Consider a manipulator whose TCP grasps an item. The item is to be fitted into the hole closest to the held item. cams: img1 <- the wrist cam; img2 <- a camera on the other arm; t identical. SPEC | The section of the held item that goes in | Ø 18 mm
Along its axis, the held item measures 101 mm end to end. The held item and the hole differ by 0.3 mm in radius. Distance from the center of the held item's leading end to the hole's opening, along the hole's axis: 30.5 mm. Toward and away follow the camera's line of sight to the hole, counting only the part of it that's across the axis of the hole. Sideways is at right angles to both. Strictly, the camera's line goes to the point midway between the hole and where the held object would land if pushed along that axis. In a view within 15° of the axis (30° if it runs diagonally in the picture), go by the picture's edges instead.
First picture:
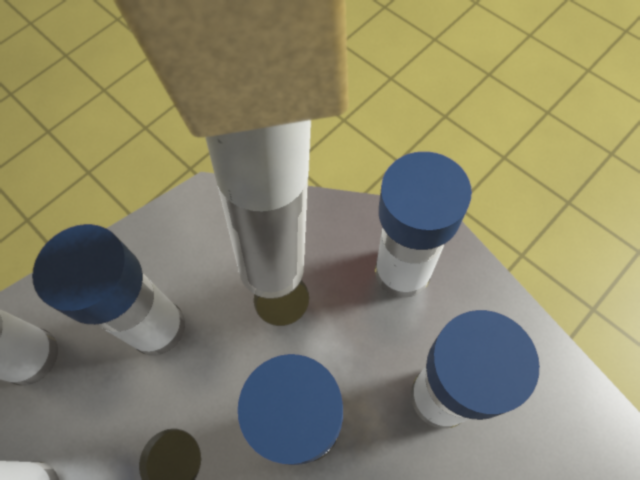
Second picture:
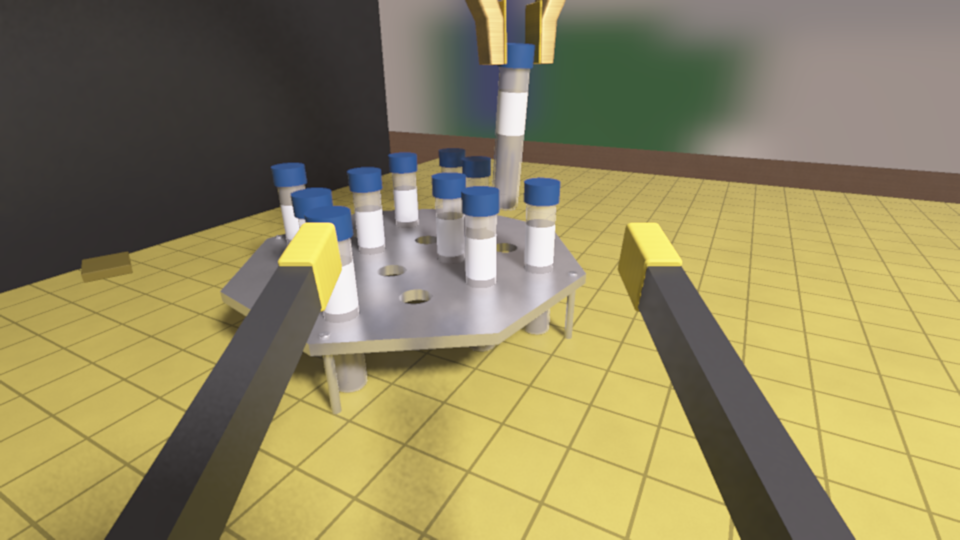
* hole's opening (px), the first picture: (281, 298)
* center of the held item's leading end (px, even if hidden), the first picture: (271, 268)
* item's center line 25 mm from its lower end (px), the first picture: (267, 228)
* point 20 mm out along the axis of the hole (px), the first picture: (274, 278)
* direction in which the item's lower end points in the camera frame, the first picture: [-0.05, 0.43, 0.90]
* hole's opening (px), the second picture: (504, 247)
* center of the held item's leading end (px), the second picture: (504, 206)
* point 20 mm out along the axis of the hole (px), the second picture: (504, 220)
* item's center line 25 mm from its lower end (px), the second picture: (506, 170)
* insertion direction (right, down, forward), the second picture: [0.01, 0.92, 0.40]
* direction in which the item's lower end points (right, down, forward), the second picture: [-0.05, 0.88, 0.47]
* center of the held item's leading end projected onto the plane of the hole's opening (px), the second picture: (503, 248)
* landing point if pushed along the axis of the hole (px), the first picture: (283, 301)

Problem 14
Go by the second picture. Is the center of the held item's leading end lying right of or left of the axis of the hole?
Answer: left

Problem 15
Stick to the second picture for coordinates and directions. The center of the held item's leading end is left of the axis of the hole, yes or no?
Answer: yes

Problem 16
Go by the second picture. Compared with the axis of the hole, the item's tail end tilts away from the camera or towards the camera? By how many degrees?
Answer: 4° towards

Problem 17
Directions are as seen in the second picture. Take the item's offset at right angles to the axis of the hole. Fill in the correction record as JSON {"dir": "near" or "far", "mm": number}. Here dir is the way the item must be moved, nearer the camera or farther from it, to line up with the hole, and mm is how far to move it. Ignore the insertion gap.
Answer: {"dir": "far", "mm": 0.9}

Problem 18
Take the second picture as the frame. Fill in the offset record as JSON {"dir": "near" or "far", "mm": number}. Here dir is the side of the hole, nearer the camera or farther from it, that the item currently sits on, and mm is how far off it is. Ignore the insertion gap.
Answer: {"dir": "near", "mm": 0.9}
